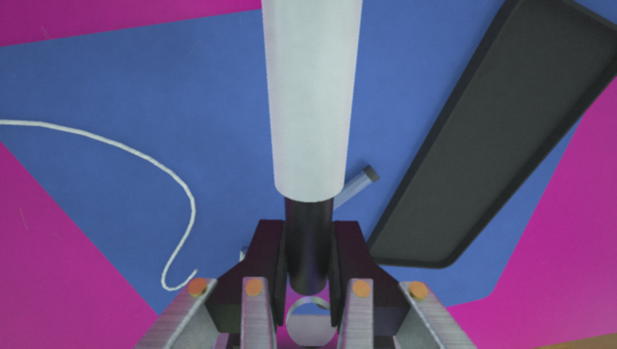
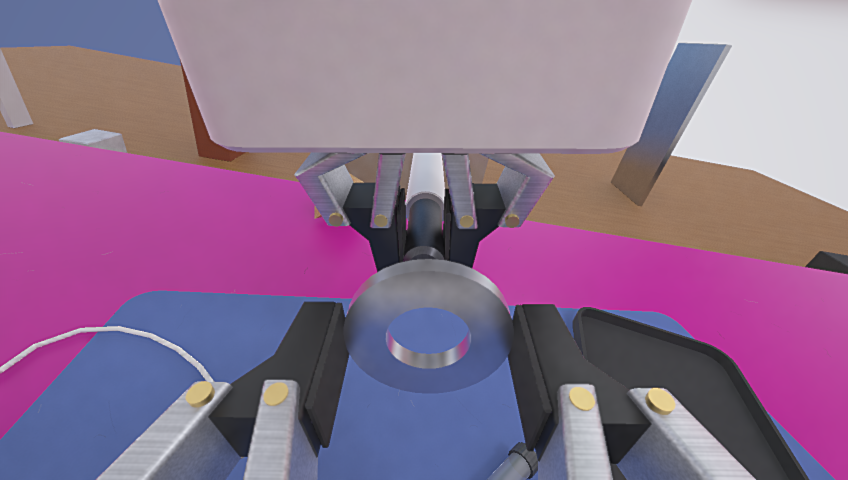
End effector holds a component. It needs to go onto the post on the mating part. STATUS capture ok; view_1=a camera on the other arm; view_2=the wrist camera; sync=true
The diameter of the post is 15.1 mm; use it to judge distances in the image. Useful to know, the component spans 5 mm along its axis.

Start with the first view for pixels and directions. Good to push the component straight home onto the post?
Yes. It's lined up and straight, so slide it straight on.
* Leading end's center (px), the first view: (311, 320)
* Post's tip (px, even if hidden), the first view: (307, 280)
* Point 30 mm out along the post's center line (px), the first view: (307, 322)
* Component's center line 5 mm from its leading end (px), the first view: (311, 326)
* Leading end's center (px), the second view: (428, 325)
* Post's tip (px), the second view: (423, 267)
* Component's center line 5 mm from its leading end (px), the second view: (428, 339)
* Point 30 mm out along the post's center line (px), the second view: (421, 329)
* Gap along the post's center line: 28.4 mm
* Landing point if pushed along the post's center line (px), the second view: (429, 267)
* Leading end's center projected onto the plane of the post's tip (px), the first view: (312, 280)
